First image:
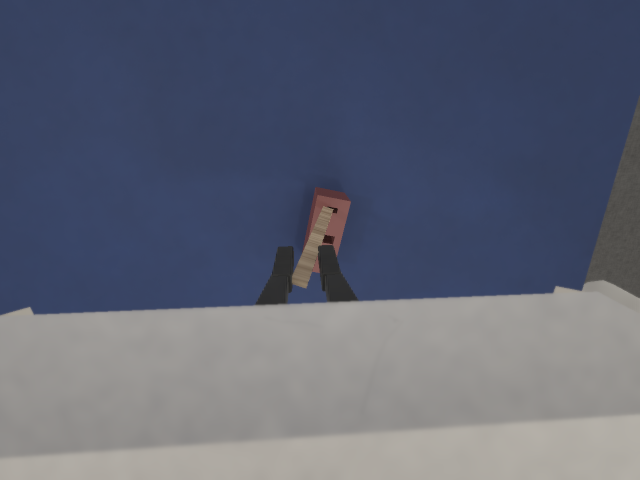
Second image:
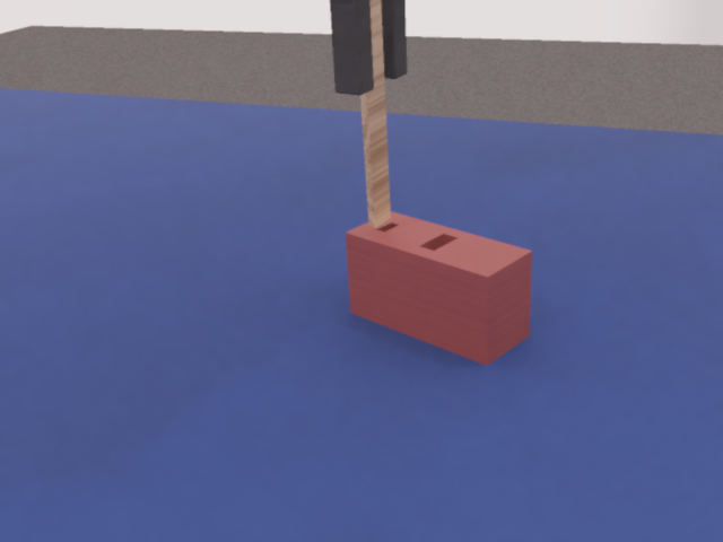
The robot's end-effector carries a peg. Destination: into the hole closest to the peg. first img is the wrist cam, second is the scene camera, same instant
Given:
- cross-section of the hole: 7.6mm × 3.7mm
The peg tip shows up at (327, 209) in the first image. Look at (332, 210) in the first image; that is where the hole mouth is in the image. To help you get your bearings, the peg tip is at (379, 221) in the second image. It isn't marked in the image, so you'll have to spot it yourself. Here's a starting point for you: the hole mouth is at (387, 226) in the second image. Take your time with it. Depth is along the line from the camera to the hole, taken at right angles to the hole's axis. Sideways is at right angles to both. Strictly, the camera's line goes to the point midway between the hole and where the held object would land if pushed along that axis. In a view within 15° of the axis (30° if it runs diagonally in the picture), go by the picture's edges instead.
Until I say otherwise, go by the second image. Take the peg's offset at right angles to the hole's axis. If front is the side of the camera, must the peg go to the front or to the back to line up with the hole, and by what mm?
To the back, 2 mm.
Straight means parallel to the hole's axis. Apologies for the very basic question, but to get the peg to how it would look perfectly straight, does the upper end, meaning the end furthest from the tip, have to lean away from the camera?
Yes
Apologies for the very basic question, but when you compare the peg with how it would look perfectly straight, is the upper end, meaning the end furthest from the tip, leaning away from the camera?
No
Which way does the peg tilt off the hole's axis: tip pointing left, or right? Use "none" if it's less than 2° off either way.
none
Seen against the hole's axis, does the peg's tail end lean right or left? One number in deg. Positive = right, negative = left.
0
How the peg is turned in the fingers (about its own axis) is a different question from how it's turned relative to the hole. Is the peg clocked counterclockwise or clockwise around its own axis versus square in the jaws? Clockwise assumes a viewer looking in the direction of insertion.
Clockwise
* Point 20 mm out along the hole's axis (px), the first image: (335, 218)
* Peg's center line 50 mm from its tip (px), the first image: (313, 246)
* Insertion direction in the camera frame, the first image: [-0.06, -0.37, 0.93]
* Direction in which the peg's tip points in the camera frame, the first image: [0.18, -0.48, 0.86]
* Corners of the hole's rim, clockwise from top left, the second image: (376, 229), (390, 222), (399, 224), (384, 231)
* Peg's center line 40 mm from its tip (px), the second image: (374, 118)
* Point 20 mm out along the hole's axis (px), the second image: (385, 171)
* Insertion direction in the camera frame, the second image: [0.05, 0.90, 0.42]
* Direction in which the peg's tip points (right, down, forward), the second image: [0.06, 0.76, 0.65]
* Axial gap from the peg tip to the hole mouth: 3 mm
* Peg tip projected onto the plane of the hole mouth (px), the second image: (380, 229)
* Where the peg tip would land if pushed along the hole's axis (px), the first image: (327, 208)
